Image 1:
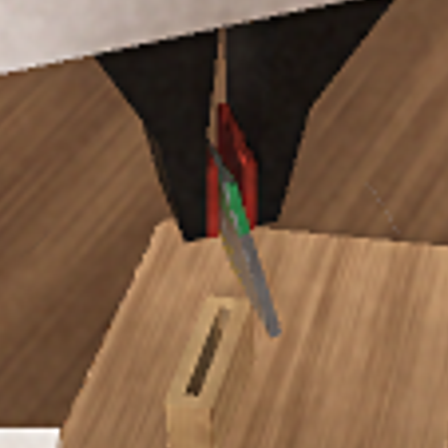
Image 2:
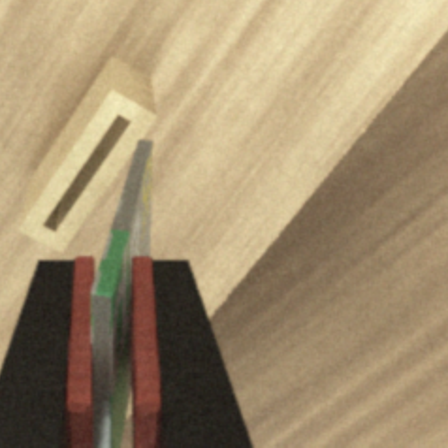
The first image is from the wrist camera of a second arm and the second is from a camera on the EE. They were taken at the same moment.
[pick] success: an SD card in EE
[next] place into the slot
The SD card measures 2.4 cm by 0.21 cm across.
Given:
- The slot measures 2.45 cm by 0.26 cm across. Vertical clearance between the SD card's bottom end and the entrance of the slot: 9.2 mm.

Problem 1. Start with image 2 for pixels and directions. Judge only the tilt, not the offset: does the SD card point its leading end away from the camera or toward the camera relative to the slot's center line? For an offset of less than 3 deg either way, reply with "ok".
Away
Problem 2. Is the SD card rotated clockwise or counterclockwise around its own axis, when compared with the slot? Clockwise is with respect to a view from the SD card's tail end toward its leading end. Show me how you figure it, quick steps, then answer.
Across its leading end, its midline runs from [137, 212] to [151, 214]
Matched to the slot, that would run from [138, 209] to [150, 217]
So it's rolled about 31° counterclockwise
Answer: Counterclockwise
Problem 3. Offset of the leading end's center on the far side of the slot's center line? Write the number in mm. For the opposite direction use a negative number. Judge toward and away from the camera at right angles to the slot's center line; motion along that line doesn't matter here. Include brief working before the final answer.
Image 2: leading end at [144, 213], slot at [85, 175]
Image 1: leading end at [255, 300], slot at [209, 350]
Let g be the gap along the axis, d the offset away from image 2's camera, and s the offset to the right in image 2
s ≈ 9.1 mm
In image 2 it looks 4.9 mm out along the axis: 0.55 g + 0.83 d - 0.07 s = 4.9
In image 1 it looks 8.1 mm out along the axis: 0.76 g - 0.63 d + 0.15 s = 8.1
Solving: g = 9.3 mm, d = 0.5 mm
Answer: 0.5
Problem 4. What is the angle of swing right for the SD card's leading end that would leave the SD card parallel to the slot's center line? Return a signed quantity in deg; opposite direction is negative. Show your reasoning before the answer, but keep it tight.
Leading end at [144, 213]
30 mm back along its center line: [105, 383]
If it were straight, that would be at [160, 404]
The difference has a component of 55.0 px left
At about 9.99 px/mm, that's 55.0 / 9.99 = 5.5 mm
Its tail end leans asin(5.5 / 30) = 11° that way, so its leading end points right
Answer: -11
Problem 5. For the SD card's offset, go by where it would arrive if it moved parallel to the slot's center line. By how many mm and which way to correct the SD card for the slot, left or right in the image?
9.1 mm left
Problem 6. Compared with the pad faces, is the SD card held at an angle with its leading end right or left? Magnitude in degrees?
Right, 10 deg
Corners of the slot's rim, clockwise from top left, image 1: [219, 307], [232, 309], [198, 396], [184, 394]
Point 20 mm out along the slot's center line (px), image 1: [201, 261]
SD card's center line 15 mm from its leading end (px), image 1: [234, 232]
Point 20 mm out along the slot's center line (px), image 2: [79, 263]
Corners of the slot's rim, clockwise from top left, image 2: [118, 114], [131, 121], [55, 232], [42, 225]
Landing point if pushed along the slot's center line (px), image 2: [141, 177]
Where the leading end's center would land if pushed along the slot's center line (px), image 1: [258, 340]
